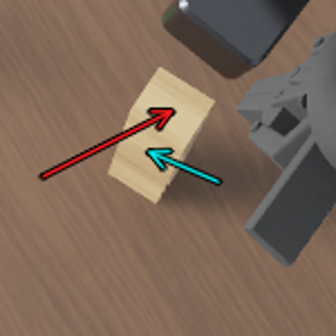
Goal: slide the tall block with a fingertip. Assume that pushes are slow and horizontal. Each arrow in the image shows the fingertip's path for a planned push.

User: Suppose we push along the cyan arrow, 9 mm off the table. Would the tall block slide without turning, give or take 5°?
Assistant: No.
